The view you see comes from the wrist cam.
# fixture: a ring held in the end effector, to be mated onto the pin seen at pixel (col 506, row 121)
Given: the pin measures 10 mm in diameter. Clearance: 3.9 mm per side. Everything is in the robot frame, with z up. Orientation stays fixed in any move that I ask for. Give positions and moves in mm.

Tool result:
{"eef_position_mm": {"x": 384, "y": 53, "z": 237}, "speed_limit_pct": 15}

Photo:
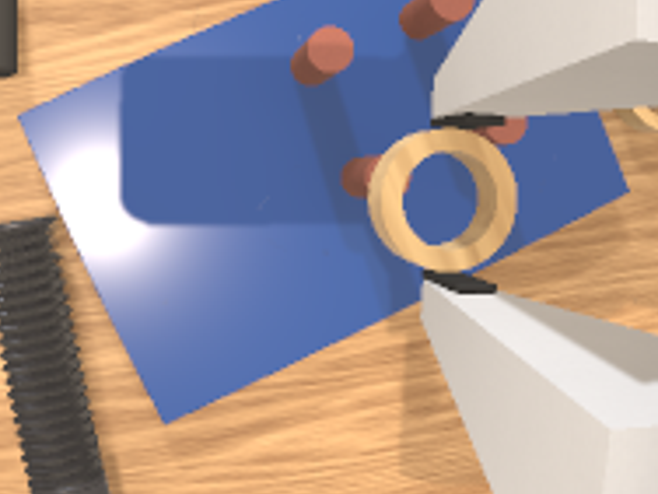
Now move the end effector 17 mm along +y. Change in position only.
{"x": 0, "y": 17, "z": 0}
